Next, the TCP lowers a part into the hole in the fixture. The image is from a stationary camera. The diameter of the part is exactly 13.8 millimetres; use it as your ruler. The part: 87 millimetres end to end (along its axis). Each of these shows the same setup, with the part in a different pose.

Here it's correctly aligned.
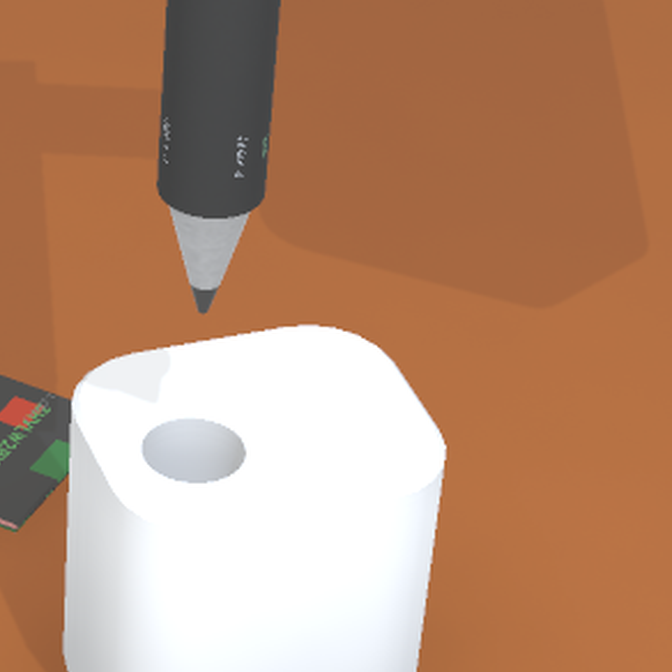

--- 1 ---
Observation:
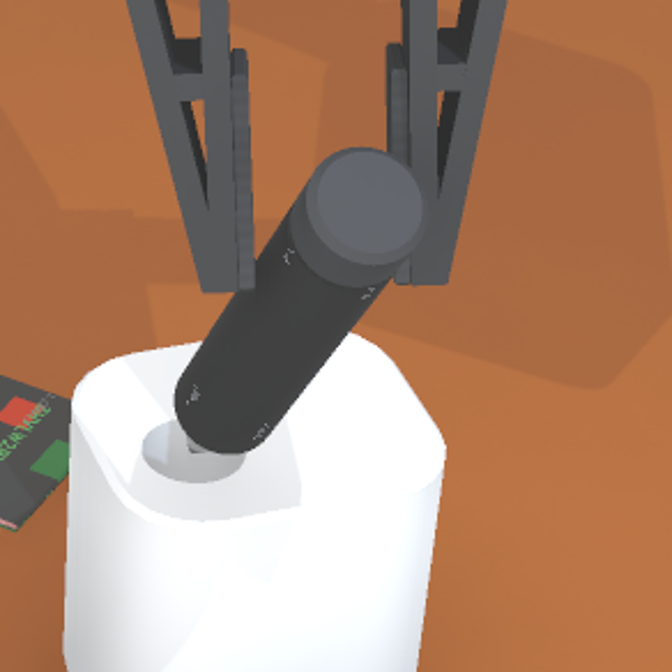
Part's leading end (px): [193, 449]
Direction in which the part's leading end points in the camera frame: [-0.22, 0.28, 0.93]

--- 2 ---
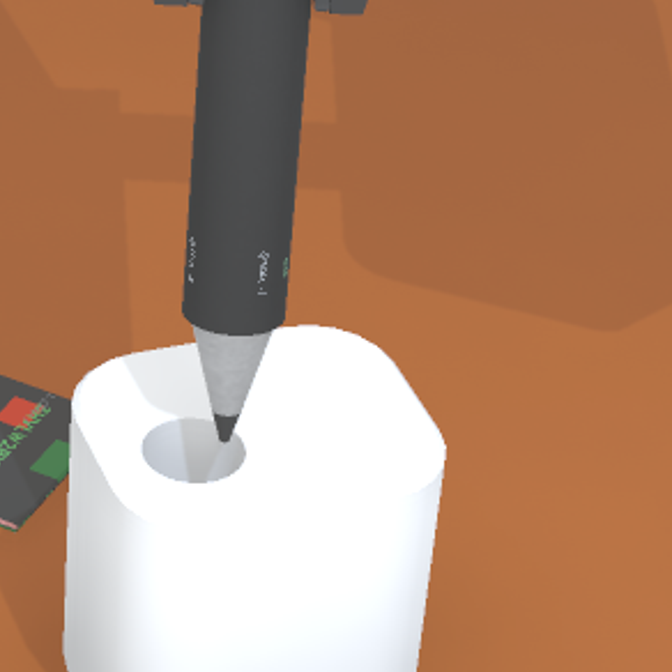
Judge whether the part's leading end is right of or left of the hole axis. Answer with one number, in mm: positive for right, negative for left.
+4.0
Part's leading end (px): [224, 440]
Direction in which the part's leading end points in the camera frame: [-0.06, 0.87, 0.49]

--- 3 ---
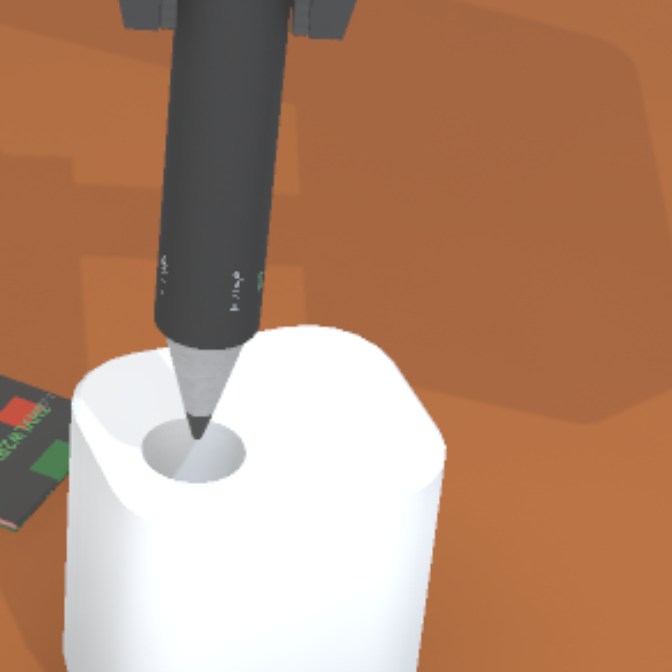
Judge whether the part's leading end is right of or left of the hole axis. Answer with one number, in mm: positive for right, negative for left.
+0.3
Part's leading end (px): [197, 436]
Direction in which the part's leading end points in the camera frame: [-0.07, 0.77, 0.63]

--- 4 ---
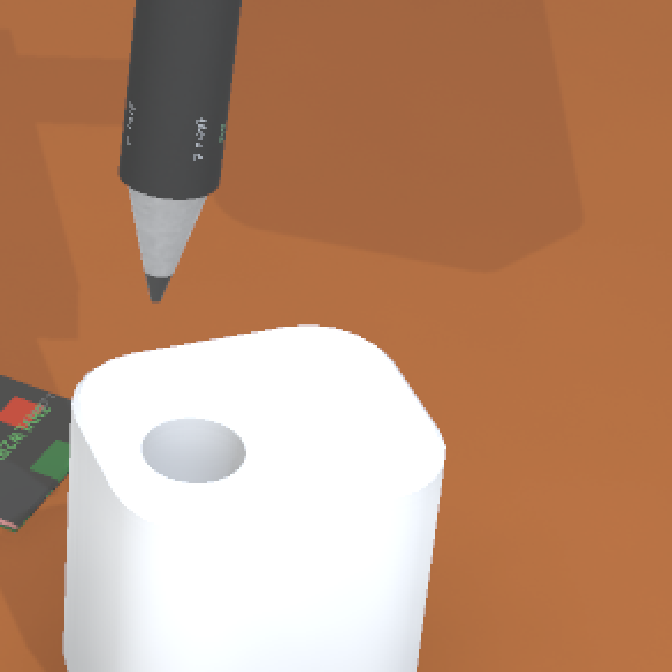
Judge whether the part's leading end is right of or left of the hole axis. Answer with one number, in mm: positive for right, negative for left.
-6.5
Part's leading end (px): [155, 300]
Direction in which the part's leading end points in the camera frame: [-0.11, 0.84, 0.53]

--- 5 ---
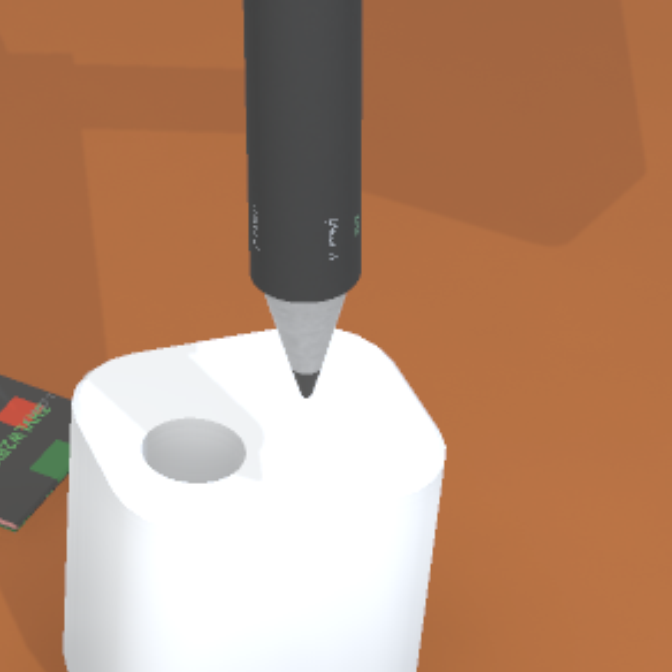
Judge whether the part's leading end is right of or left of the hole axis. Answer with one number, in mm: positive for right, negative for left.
+14.2
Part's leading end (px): [306, 394]
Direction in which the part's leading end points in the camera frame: [0.03, 0.77, 0.63]

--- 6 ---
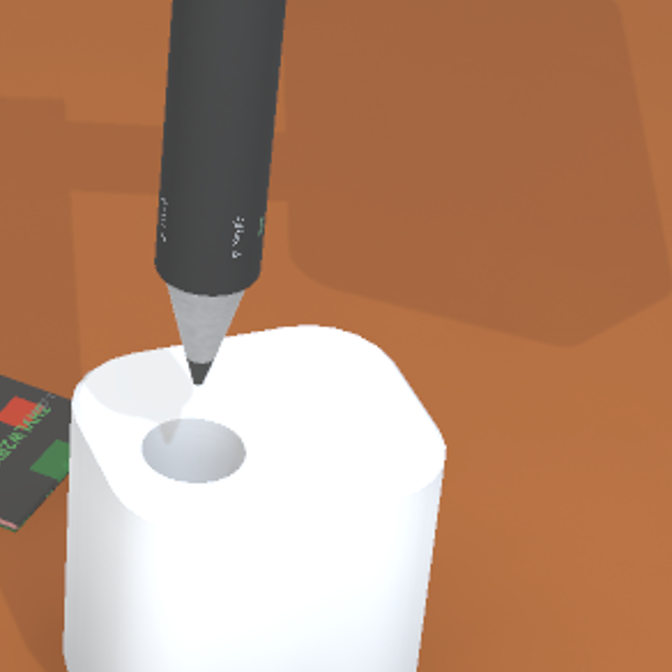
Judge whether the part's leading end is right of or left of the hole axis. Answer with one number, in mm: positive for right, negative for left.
0.0
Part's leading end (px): [198, 382]
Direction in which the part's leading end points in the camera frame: [-0.07, 0.76, 0.64]

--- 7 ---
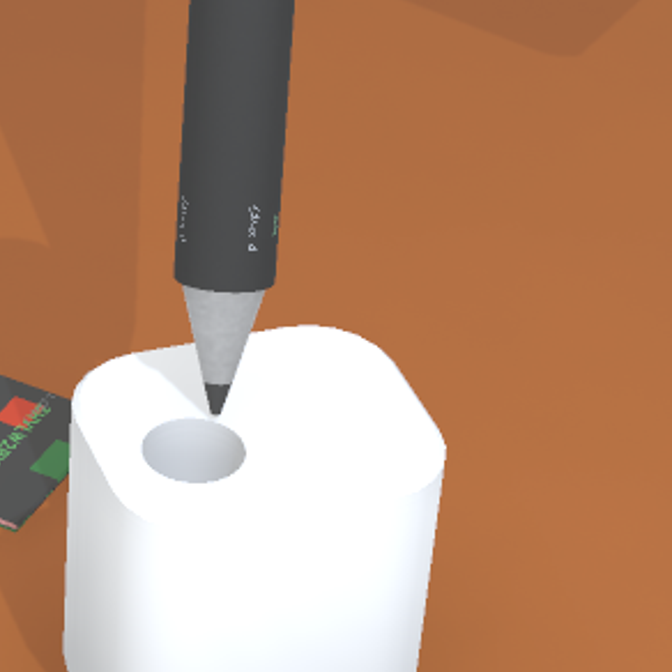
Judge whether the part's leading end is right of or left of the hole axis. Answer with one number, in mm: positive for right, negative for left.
+2.6
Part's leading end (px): [215, 413]
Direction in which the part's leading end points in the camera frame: [-0.06, 0.94, 0.34]
